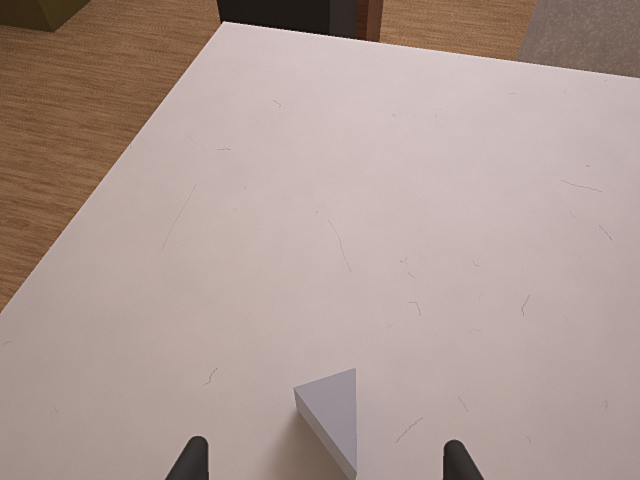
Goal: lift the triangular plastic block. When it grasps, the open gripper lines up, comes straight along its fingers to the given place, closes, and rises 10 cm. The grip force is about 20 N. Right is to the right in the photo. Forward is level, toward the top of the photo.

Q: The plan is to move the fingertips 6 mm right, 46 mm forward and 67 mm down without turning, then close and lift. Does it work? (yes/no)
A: yes
